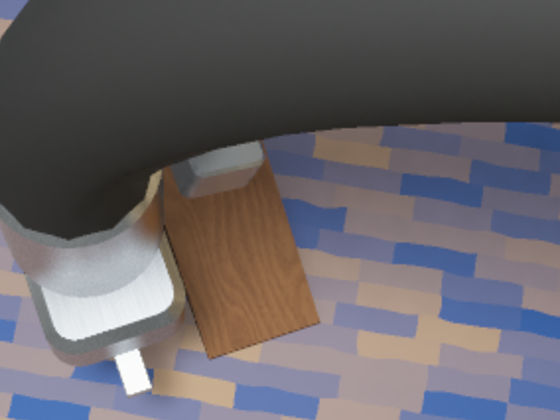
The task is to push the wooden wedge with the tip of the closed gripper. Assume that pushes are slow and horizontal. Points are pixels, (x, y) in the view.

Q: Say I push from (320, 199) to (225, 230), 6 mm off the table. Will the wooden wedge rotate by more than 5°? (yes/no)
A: no
